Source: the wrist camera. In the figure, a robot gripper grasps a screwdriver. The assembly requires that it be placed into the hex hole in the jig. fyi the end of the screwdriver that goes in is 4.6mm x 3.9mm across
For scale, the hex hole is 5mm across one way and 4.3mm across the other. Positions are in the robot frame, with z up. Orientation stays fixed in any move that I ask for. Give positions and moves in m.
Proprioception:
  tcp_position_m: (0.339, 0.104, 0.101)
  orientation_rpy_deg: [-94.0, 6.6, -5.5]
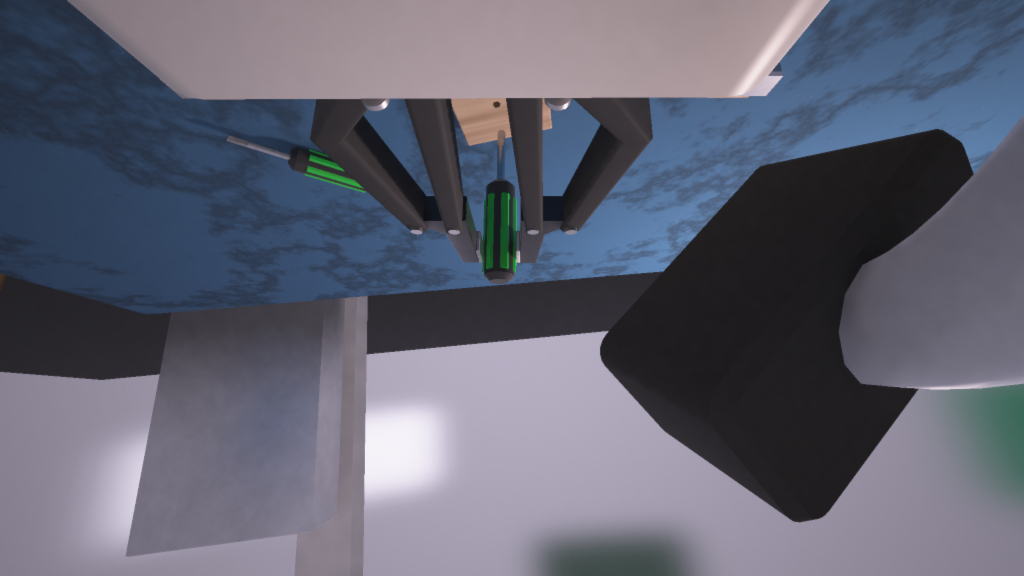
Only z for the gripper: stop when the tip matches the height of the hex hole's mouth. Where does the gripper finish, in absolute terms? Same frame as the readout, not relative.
(0.339, 0.104, 0.084)

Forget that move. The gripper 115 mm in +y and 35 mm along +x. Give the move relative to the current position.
(0.035, 0.115, 0.000)
